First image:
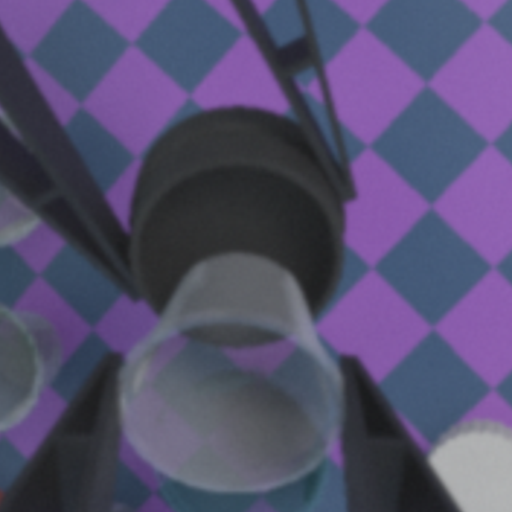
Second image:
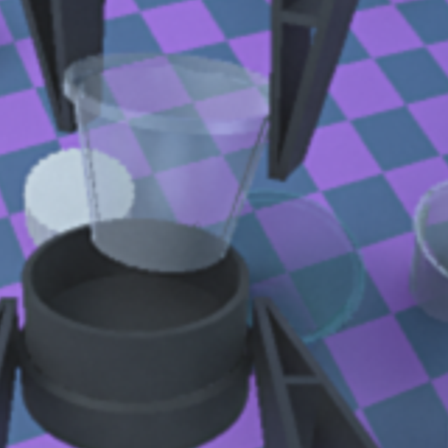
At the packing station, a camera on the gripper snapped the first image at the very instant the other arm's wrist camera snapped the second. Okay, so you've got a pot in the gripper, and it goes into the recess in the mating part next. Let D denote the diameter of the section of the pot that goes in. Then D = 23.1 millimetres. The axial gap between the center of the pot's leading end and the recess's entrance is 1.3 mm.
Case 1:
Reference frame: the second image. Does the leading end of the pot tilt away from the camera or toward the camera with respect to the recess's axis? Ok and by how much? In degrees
Toward, 3°
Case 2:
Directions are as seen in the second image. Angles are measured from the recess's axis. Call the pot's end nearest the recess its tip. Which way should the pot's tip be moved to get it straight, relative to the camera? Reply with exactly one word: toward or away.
away
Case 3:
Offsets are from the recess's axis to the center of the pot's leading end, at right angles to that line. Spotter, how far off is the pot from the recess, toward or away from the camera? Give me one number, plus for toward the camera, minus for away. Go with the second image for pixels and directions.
-9 mm
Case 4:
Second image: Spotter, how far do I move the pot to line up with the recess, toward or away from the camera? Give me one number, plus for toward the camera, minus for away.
+9 mm
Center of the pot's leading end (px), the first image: (239, 308)
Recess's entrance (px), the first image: (237, 257)
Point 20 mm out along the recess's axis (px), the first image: (237, 315)
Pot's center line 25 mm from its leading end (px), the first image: (231, 399)
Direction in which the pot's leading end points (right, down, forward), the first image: [0.07, -0.63, 0.77]
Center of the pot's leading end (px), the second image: (159, 239)
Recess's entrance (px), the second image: (135, 271)
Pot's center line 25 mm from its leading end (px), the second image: (175, 100)
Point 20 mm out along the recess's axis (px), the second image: (135, 160)
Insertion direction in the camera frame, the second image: [0.00, 0.85, 0.53]
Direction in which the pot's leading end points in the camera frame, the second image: [-0.09, 0.87, 0.48]
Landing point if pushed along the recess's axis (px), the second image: (159, 245)
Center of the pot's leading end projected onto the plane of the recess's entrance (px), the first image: (239, 305)
